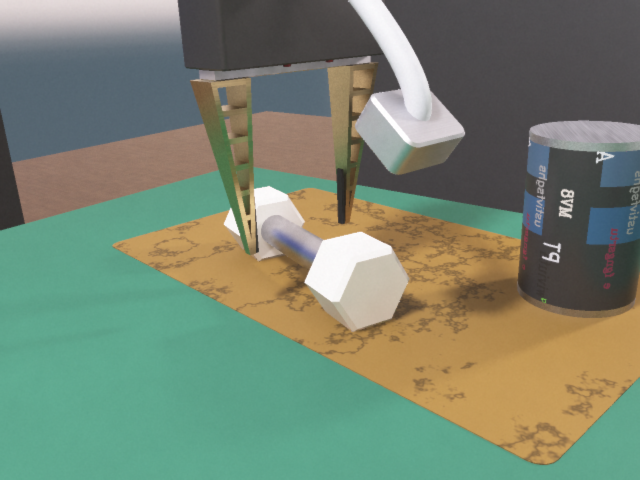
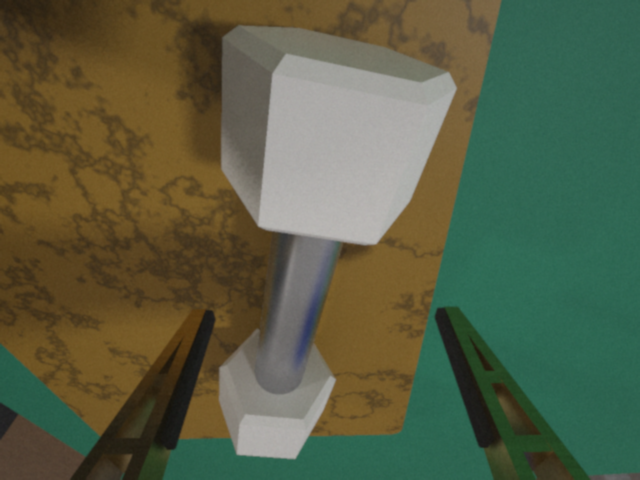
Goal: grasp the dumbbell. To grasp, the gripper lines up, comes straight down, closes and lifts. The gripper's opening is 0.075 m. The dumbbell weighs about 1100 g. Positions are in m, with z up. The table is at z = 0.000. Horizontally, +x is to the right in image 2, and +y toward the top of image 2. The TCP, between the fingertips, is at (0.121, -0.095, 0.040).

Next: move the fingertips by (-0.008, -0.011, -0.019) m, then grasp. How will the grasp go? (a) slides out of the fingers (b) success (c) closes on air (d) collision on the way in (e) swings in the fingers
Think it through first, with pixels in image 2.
Open fingertips: (211, 294) and (395, 292)
Their height above the table: 0.020 m
Way in: clear.
The fingers overlap it by 0.017 m from their tips.
Width at the pads: 0.024 m
Once gripped, the pads press on it about 10° from head-on.
Weight: about 1100 g
Center of mass: (293, 302), 0.001 m horizontally from the middle of where it's gripped
The pads can hold that.
Answer: b

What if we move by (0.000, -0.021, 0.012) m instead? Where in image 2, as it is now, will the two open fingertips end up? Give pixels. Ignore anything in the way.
(217, 380) and (432, 378)

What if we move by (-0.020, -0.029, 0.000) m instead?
(177, 361) and (367, 359)

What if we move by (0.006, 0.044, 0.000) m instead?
(204, 203) and (494, 199)
